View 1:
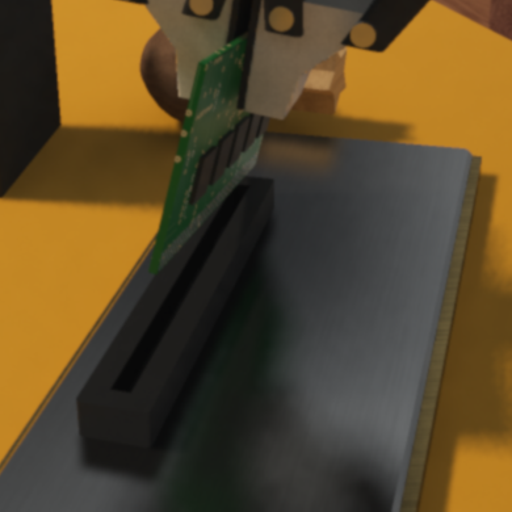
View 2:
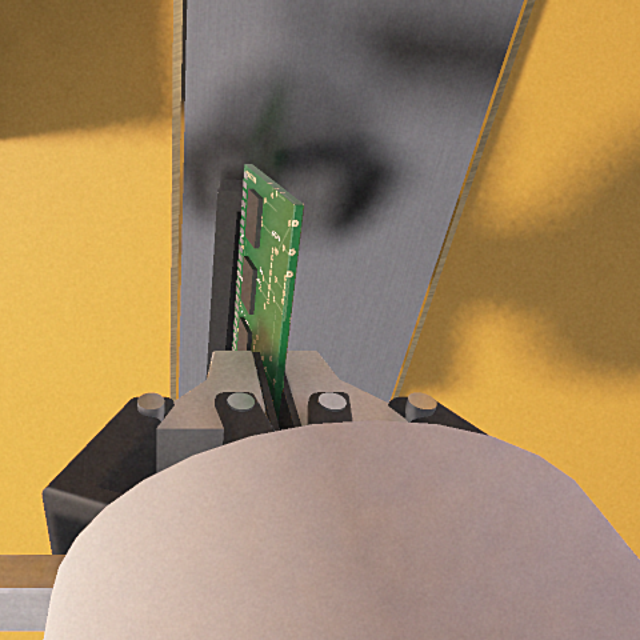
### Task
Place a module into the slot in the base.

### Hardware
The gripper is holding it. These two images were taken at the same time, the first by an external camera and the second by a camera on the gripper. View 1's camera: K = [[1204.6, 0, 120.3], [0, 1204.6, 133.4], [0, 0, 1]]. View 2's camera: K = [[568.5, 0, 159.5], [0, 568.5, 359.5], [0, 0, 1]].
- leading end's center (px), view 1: (209, 210)
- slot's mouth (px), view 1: (190, 272)
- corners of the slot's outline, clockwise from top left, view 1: (234, 183), (250, 185), (131, 393), (110, 389)
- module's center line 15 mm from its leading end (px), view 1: (226, 142)
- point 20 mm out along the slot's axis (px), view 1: (187, 181)
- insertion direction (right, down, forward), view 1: [0.05, 0.92, 0.39]
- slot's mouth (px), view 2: (231, 356)
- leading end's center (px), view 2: (236, 335)
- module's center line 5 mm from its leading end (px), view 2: (240, 344)
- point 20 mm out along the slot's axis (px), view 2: (227, 406)
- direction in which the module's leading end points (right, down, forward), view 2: [-0.07, -0.47, 0.88]
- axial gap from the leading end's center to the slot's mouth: 8 mm
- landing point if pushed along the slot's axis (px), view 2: (237, 318)
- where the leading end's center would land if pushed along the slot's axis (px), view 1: (210, 243)
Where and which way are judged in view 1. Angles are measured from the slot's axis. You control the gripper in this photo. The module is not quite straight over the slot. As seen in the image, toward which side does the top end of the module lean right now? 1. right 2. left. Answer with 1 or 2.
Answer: 1
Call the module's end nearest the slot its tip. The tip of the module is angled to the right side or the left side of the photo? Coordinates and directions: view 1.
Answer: It is angled to the left side.
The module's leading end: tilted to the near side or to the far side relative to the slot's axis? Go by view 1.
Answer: near side
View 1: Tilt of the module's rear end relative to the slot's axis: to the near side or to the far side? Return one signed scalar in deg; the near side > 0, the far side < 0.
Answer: -7
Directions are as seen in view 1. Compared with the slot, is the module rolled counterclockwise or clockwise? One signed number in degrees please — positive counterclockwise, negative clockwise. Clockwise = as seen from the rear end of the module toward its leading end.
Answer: 0
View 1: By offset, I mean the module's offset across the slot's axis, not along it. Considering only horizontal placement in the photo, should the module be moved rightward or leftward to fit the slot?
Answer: It should be moved leftward.
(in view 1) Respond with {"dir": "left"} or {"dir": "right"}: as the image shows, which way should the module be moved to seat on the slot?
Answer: {"dir": "left"}
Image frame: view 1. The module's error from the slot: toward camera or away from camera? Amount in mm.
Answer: Away from camera, 12 mm.
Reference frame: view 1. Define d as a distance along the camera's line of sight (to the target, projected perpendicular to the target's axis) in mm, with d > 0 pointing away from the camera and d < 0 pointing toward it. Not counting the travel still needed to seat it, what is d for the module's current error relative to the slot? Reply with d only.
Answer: 12
